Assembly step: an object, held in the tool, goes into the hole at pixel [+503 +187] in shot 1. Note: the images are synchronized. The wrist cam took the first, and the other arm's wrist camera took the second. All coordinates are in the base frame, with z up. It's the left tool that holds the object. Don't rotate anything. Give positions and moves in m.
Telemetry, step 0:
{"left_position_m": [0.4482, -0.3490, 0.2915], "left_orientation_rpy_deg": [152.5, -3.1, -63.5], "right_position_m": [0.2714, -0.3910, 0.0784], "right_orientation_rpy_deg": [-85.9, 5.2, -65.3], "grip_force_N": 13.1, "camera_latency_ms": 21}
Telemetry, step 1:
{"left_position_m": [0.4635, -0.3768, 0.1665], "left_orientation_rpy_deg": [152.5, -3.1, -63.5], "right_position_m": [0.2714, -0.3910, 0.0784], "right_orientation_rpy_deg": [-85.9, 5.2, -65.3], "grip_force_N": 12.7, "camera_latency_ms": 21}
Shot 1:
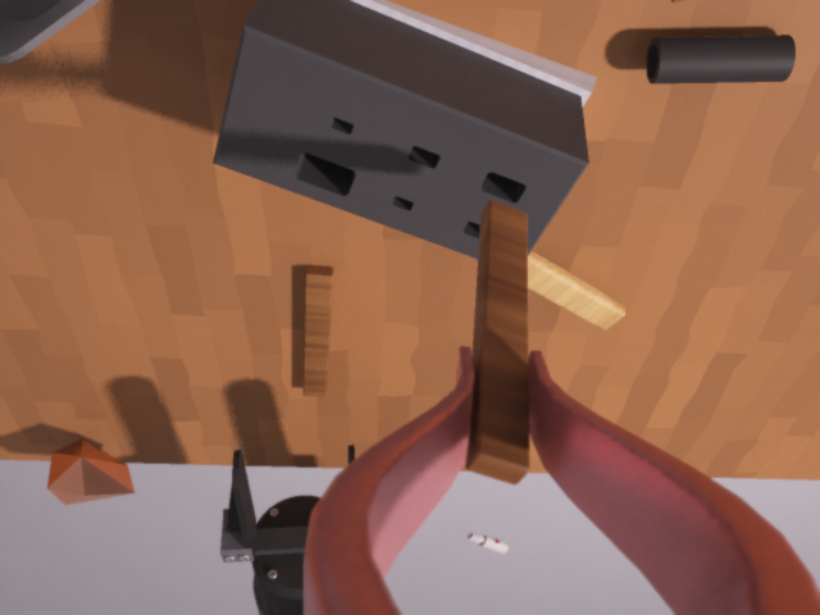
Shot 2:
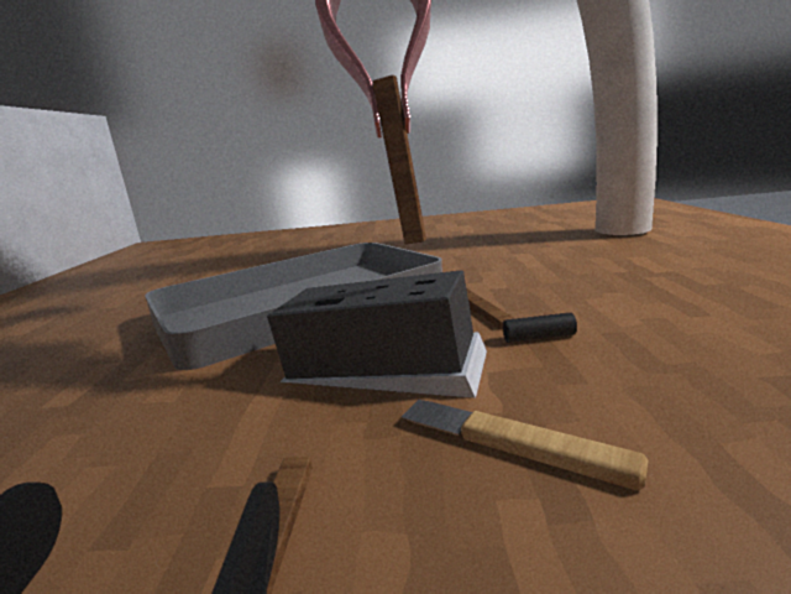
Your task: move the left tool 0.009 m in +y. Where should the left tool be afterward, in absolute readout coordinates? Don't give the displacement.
[0.4635, -0.3678, 0.1665]

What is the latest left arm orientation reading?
[152.5, -3.1, -63.5]

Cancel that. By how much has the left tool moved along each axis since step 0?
[0.0153, -0.0278, -0.1250]
